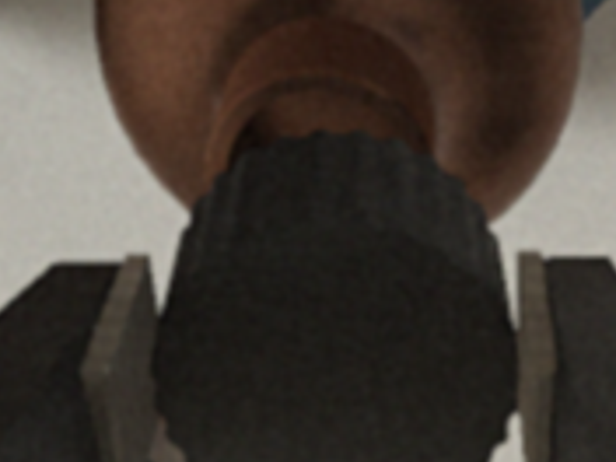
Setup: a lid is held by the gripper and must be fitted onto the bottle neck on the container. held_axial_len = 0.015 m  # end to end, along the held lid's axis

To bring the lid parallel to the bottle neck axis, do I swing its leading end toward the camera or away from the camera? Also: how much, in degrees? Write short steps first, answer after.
If it were straight, the lid would be seen about 29° from end-on
It's seen about 28° from end-on
Its back end leans 29 - 28 = 1° toward the camera, so its leading end points away from the camera
So: Toward, 1°
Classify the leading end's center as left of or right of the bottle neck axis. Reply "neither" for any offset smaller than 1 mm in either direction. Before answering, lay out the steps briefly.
Leading end at [342, 285], bottle neck at [321, 183]
Gap along the axis ≈ 19.9 mm
Pushed straight on, it lands at [353, 179]
Its miss has a component of 31.5 px right
Scale that way ≈ 11.15 px/mm
Offset = 31.5 / 11.15 = 2.8 mm
So: Right
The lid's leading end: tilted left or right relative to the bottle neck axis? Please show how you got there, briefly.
Leading end at [342, 285]
10 mm back along its center line: [340, 351]
If it were straight, that would be at [334, 351]
The difference has a component of 5.0 px right
At about 13.86 px/mm, that's 5.0 / 13.86 = 0.4 mm
Its back end leans asin(0.4 / 10) = 2° that way, so its leading end points left
So: Left
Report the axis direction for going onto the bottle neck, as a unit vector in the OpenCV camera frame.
[-0.05, -0.60, 0.80]
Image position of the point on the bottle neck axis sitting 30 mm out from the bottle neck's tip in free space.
[294, 357]
